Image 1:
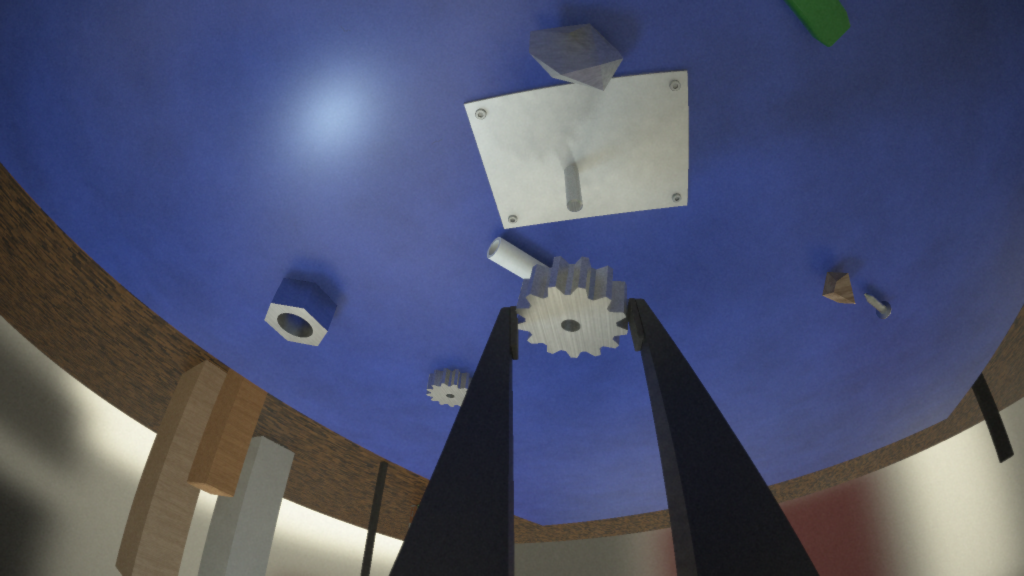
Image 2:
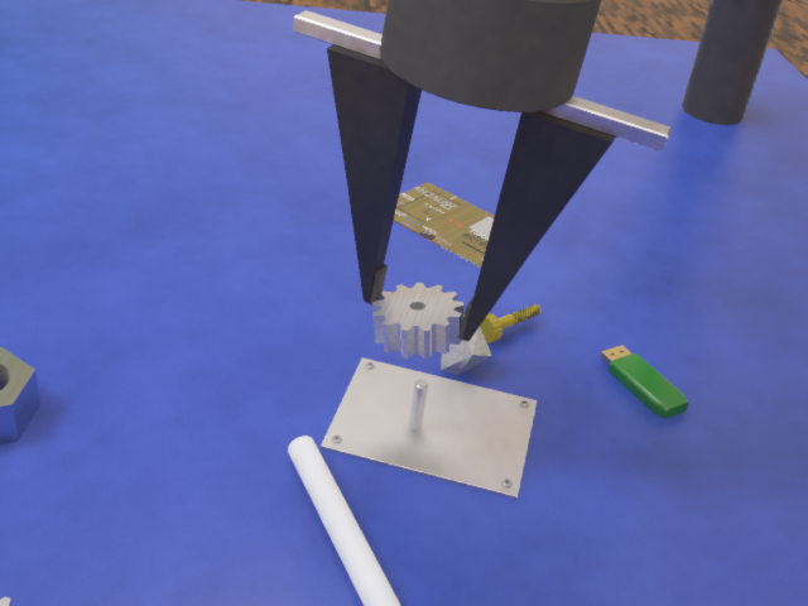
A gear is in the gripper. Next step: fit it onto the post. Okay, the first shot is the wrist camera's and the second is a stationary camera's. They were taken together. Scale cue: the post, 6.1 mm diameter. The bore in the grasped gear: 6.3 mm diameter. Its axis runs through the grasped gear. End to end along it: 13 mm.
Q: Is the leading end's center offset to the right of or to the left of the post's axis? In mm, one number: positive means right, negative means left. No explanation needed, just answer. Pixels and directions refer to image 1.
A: -2.4
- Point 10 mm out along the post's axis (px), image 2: (424, 364)
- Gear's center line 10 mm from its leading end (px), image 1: (571, 318)
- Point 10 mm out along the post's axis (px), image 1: (576, 223)
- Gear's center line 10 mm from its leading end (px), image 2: (417, 312)
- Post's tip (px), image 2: (421, 382)
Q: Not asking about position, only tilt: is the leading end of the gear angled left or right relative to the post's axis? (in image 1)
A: Right
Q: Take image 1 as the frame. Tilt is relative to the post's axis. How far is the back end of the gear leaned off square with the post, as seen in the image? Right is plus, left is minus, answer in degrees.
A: -9°
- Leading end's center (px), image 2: (418, 333)
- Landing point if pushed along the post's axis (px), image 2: (408, 397)
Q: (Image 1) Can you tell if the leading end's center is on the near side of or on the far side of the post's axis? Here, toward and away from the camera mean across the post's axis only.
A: Far side
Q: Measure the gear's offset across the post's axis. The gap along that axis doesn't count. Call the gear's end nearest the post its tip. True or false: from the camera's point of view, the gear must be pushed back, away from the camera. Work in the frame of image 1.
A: False
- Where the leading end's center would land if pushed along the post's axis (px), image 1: (570, 230)
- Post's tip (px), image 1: (574, 206)
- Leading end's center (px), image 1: (575, 295)
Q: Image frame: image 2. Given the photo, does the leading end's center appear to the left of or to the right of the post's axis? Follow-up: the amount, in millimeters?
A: 4.6 mm left
